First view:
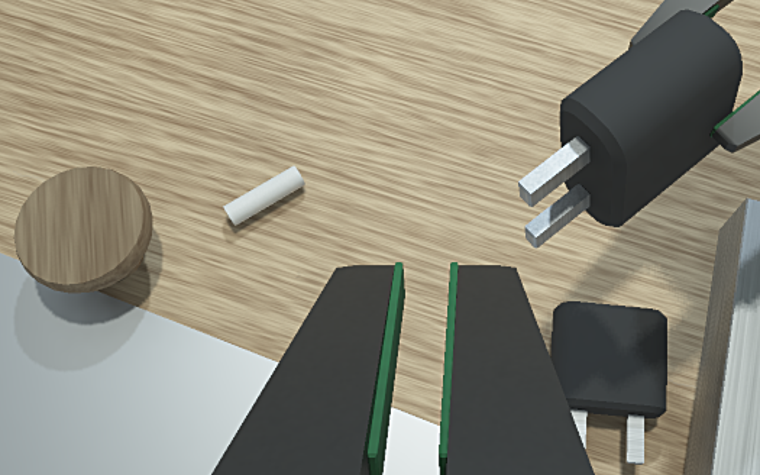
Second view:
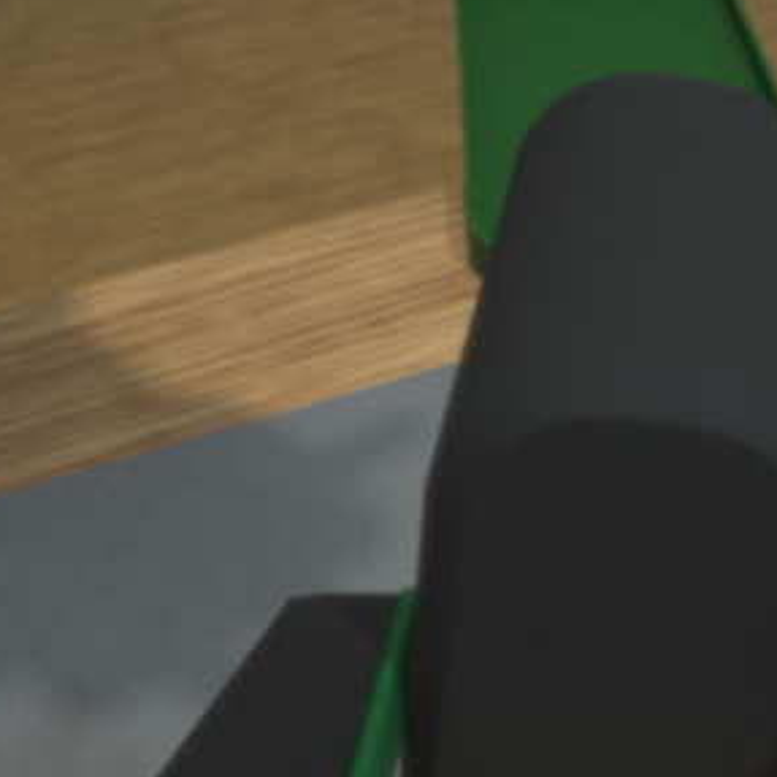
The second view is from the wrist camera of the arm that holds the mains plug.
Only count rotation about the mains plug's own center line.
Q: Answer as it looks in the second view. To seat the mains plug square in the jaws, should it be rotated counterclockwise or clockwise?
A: Counterclockwise
